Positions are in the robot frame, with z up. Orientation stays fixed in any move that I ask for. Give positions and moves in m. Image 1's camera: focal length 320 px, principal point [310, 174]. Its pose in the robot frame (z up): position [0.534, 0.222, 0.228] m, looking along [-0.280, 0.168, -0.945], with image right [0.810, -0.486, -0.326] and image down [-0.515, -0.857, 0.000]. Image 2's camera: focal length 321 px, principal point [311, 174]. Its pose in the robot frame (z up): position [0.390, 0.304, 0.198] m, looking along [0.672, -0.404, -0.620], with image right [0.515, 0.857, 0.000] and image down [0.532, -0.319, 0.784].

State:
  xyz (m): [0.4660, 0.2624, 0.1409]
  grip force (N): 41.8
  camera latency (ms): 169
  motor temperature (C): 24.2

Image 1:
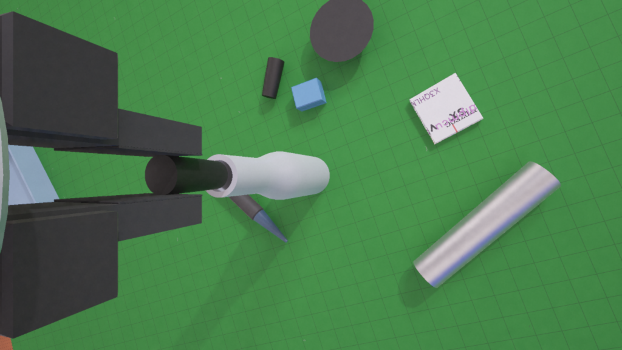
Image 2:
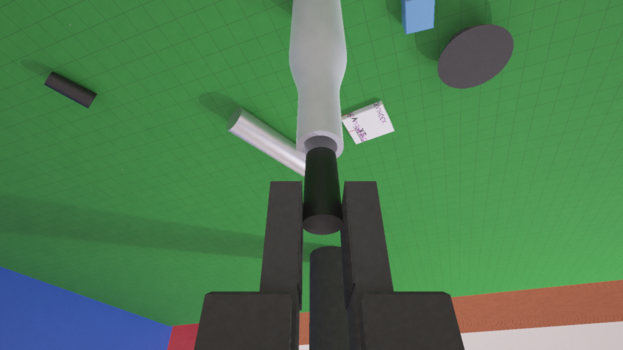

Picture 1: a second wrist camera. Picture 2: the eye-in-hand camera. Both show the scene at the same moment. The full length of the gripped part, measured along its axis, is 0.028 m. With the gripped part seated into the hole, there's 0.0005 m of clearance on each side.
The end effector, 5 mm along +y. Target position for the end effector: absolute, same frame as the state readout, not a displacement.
[0.4660, 0.2674, 0.1409]
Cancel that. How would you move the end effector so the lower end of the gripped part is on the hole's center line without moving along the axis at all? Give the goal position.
[0.4648, 0.2626, 0.1409]
